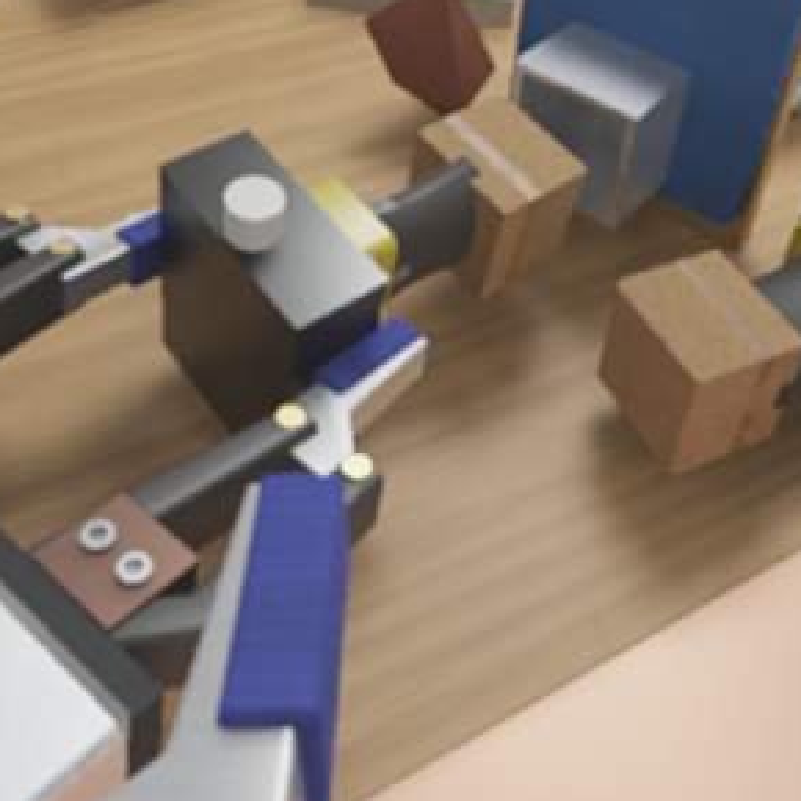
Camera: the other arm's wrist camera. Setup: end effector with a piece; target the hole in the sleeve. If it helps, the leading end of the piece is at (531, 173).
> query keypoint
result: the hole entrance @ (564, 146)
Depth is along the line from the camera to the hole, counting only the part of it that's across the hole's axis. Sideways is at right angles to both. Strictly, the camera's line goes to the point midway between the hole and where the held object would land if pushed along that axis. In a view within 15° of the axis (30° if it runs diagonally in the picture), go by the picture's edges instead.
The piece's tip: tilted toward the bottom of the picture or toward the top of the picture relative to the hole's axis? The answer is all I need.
Down
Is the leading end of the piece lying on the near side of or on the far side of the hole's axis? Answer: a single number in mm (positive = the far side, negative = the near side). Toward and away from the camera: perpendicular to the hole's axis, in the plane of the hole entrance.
0.1
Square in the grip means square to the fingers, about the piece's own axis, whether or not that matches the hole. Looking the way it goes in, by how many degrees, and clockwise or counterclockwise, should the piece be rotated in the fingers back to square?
It should be rotated 8° counterclockwise back to square.
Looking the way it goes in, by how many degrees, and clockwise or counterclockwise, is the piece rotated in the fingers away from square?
It's rotated 8° clockwise away from square.
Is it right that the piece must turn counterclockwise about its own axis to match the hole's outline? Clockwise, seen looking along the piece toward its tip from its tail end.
Yes
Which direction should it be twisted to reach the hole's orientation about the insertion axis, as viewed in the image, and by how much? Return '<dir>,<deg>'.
counterclockwise,8
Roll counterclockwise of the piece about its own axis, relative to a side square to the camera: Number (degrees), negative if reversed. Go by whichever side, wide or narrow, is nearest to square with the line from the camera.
31
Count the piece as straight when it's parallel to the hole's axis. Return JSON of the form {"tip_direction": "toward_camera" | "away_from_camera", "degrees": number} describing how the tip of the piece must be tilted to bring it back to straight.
{"tip_direction": "away_from_camera", "degrees": 6}
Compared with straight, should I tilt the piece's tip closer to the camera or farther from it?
Farther from the camera.
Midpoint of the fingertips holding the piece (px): (302, 278)
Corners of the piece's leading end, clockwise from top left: (504, 96), (586, 168), (557, 249), (481, 178)
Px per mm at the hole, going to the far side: 2.8
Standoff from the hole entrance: 14.8 mm
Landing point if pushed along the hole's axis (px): (564, 147)
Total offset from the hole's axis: 0.2 mm
